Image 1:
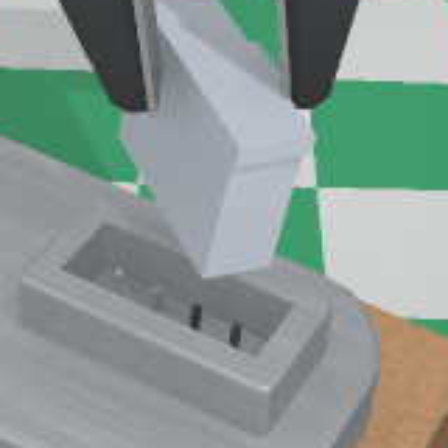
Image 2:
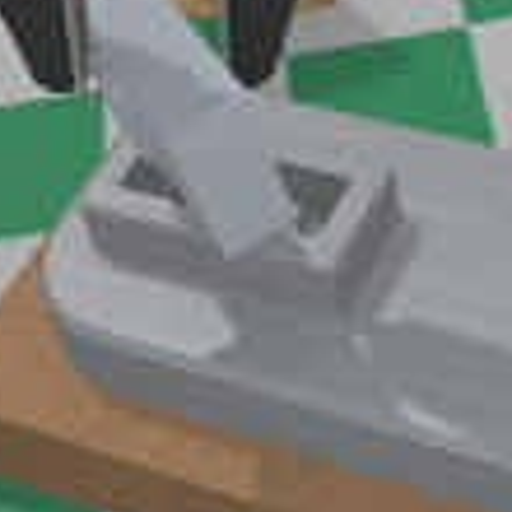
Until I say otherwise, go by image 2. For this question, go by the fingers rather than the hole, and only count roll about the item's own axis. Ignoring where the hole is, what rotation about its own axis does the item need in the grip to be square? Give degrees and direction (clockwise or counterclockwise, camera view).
28° clockwise

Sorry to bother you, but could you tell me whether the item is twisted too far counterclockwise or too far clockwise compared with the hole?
Clockwise

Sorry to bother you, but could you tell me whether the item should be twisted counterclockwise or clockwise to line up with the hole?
Counterclockwise

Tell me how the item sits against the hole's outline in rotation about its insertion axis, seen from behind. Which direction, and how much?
Clockwise, 35 degrees

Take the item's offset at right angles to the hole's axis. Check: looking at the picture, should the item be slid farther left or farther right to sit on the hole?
Farther right

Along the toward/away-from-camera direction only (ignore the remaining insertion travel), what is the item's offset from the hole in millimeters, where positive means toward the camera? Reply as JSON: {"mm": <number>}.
{"mm": 4}

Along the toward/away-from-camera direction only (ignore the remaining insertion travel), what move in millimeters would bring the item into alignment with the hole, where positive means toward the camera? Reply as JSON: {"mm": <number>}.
{"mm": -4}

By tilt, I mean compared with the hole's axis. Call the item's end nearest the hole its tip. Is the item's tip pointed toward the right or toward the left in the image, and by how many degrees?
Toward the right, 8°
